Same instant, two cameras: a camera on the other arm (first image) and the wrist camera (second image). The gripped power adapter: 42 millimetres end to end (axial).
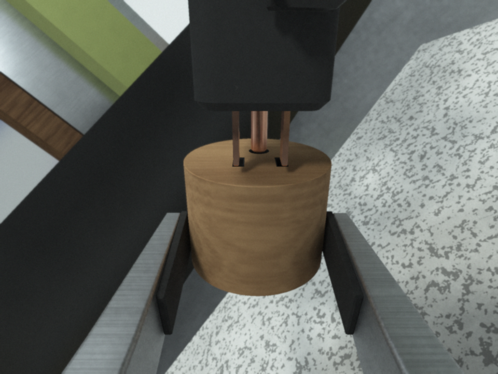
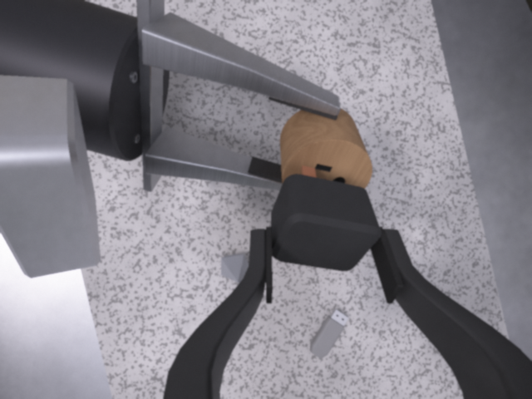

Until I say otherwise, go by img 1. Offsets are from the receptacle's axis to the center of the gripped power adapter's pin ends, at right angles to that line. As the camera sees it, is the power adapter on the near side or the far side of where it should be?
the near side
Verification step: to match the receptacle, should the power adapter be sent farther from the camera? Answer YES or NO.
YES
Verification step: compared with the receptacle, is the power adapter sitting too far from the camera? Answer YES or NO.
NO
